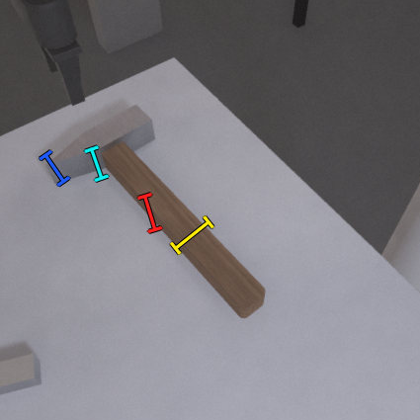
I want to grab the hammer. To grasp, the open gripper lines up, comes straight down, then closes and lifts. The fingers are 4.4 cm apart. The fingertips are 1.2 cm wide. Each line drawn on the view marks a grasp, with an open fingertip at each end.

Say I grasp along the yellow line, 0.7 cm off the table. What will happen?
It swings in the fingers, since they grip too far from its center of mass.
